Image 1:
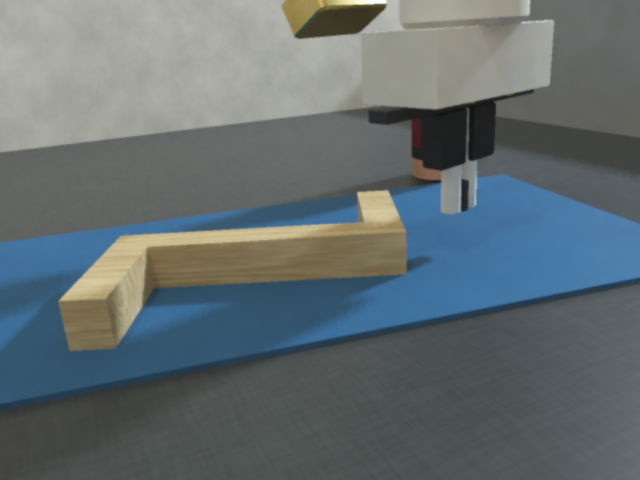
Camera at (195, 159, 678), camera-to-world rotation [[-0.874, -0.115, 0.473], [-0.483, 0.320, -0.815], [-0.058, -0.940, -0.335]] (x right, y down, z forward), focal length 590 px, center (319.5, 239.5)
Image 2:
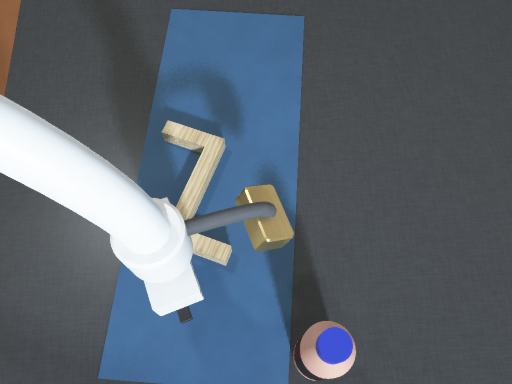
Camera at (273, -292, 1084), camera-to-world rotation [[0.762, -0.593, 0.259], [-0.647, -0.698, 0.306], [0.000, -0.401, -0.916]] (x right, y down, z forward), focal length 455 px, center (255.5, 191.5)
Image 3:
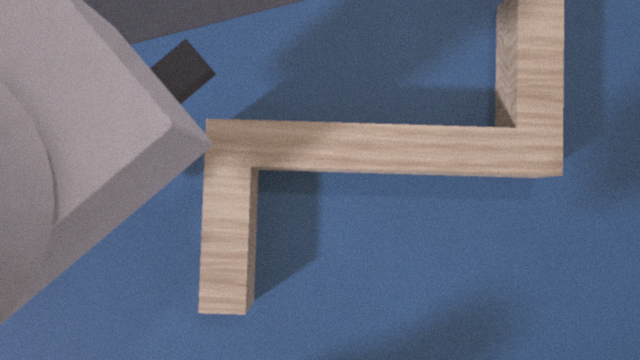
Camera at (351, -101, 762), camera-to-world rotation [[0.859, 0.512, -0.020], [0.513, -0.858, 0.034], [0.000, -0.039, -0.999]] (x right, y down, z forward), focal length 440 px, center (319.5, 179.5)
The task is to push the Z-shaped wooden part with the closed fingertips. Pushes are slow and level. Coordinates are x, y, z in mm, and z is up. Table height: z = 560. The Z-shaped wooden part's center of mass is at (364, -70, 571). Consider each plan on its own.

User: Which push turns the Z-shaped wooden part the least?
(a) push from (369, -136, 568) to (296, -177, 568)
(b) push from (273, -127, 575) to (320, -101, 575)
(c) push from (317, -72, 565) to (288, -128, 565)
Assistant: (b)

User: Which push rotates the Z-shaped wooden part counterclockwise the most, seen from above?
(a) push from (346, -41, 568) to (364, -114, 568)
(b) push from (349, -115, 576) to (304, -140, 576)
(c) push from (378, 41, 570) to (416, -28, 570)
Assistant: (a)
